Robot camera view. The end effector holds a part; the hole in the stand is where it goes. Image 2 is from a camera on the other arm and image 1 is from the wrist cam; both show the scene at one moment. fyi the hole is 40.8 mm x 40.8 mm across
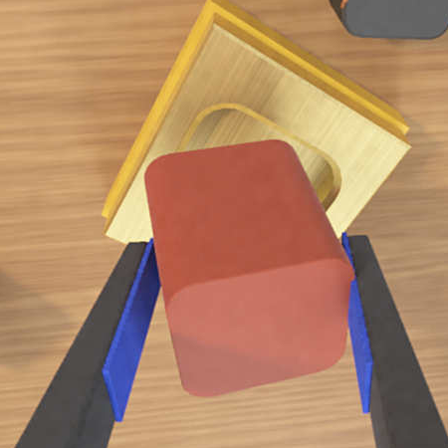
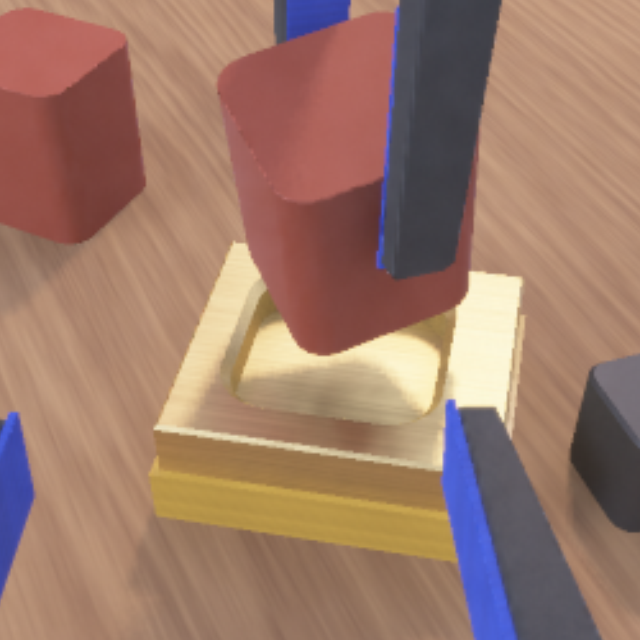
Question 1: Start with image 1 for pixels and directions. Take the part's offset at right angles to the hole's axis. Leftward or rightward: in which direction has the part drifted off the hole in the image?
Leftward
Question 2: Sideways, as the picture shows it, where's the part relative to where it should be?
Too far left
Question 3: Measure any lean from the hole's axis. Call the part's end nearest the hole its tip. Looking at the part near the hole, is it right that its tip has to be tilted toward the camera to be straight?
No
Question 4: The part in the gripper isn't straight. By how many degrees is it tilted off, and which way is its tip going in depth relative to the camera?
8°, tip toward the camera
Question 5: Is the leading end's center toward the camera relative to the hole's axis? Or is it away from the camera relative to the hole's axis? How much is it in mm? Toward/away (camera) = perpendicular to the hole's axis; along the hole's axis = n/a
toward, 4.8 mm
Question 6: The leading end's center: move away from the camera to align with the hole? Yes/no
yes
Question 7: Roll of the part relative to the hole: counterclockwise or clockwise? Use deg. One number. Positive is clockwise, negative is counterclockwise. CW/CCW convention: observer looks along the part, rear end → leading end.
-34
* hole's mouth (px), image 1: (245, 197)
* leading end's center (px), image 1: (226, 208)
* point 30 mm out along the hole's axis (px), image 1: (248, 260)
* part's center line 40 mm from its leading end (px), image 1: (263, 328)
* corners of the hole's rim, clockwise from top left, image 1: (214, 98), (347, 173), (270, 277), (145, 221)
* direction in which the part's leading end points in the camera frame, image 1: [-0.28, -0.69, 0.66]
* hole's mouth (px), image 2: (341, 340)
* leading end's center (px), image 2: (356, 265)
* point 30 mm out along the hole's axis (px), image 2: (344, 216)
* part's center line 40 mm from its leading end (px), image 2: (346, 109)
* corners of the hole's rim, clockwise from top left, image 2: (267, 268), (452, 291), (427, 423), (219, 394)
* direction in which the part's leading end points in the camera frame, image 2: [0.06, 0.48, 0.88]
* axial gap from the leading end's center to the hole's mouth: 14.0 mm
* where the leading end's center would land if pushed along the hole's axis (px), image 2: (354, 320)
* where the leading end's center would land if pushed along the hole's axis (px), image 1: (226, 181)
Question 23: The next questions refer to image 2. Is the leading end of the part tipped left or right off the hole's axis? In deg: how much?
right, 4°
